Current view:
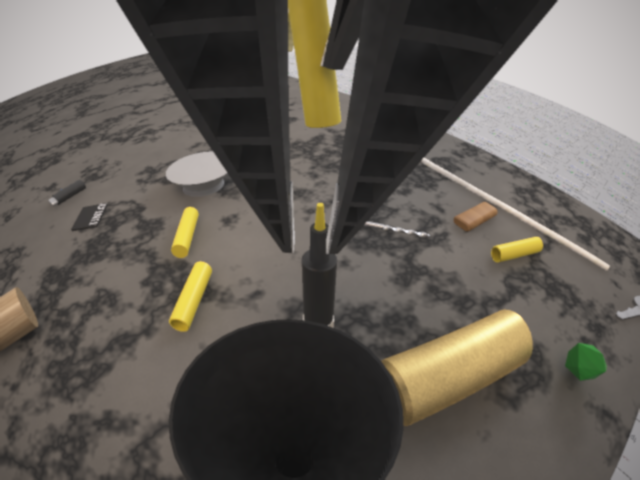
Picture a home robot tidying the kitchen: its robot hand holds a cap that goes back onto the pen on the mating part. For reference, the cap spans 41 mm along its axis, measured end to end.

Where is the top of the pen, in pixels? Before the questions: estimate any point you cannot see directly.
(320, 204)
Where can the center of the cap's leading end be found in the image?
(323, 123)
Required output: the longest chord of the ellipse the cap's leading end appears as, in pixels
36
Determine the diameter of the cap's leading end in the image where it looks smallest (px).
8
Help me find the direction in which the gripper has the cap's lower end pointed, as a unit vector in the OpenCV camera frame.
[0.12, 0.83, 0.54]
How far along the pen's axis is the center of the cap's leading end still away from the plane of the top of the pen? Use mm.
30.8 mm
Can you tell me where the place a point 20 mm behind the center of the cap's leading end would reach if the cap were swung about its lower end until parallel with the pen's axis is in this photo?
(324, 58)
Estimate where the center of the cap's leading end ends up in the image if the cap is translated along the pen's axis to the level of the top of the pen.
(321, 208)
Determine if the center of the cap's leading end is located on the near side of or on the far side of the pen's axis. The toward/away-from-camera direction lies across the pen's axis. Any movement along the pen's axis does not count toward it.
Near side
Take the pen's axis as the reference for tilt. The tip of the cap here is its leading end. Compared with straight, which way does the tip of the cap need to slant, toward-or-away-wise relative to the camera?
Away from the camera
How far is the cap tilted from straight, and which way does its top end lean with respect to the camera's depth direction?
5.9 degrees, top end away from the camera
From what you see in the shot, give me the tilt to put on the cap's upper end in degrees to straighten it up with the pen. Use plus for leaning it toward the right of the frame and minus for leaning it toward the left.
7.9°
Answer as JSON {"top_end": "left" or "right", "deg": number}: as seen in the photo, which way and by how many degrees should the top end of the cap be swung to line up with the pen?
{"top_end": "right", "deg": 7.9}
